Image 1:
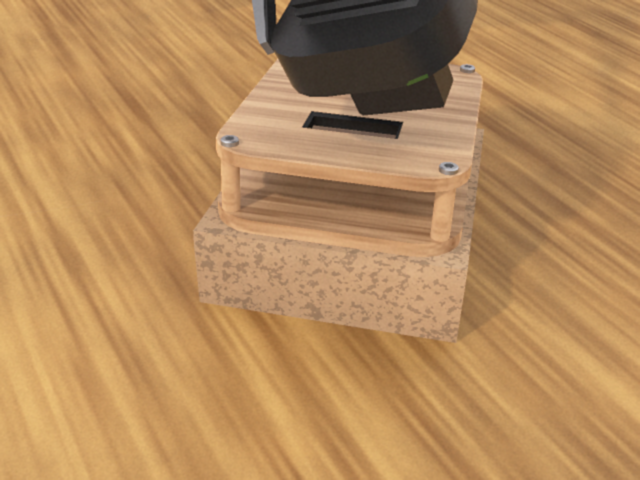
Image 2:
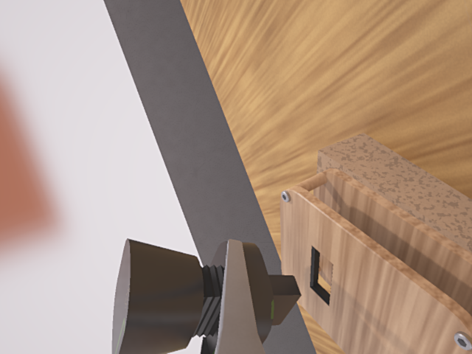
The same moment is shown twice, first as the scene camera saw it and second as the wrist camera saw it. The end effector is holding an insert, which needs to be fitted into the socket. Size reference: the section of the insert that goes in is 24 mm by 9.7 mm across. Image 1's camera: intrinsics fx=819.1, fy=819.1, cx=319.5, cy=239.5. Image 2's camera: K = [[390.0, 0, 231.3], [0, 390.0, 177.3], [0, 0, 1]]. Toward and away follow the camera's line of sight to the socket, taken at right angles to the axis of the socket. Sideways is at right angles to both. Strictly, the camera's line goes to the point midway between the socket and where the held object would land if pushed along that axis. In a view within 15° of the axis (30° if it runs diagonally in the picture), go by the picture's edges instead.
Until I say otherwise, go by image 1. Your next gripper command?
Tilt the insert's rear end 24° right and 15° away from the camera, pivoting on its tip. Turn it 11° counterclockwise, as seen from its rear end. Shift the insert 14 mm left and 9 mm away from the camera. Then push it straight in.

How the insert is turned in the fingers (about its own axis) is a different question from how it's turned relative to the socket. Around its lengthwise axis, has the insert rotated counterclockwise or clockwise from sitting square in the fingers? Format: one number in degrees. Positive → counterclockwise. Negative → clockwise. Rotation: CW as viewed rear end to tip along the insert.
-17

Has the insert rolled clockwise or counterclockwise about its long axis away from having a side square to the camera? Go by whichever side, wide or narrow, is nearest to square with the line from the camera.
Clockwise
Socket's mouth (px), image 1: (353, 124)
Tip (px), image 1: (407, 100)
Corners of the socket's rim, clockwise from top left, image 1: (314, 112), (399, 122), (394, 137), (305, 126)
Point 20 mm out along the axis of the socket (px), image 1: (357, 54)
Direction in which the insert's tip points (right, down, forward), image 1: [0.39, 0.66, 0.64]
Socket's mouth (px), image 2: (320, 276)
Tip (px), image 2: (287, 300)
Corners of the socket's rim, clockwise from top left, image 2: (313, 248), (331, 264), (327, 303), (311, 286)
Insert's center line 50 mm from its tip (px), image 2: (174, 302)
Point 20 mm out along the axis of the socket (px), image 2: (281, 300)
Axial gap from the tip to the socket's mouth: 12 mm
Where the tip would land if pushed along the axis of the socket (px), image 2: (308, 287)
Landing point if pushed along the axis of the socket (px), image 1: (403, 141)
